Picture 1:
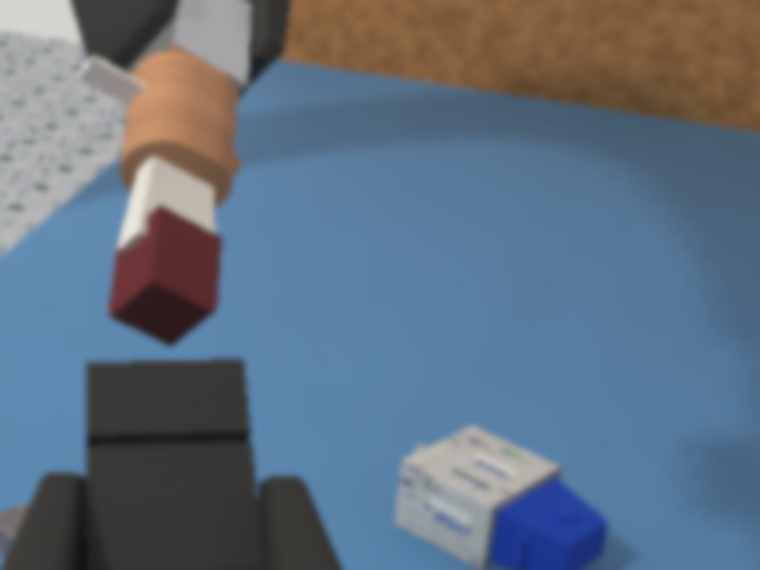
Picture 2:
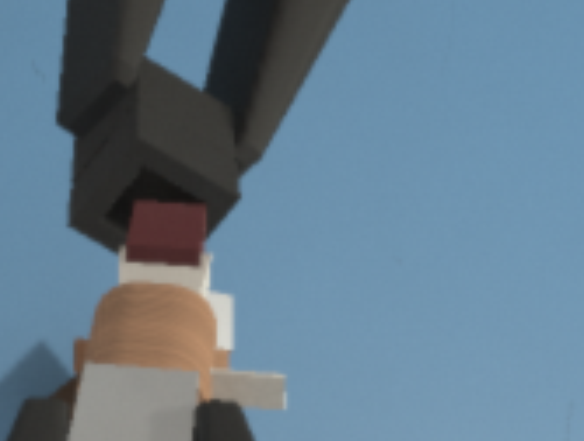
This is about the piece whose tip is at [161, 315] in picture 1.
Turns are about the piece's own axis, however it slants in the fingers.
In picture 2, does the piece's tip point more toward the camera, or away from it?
away

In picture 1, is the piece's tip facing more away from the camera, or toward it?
toward

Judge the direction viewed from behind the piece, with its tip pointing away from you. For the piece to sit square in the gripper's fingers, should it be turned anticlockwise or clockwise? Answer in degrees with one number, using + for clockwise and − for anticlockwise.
0
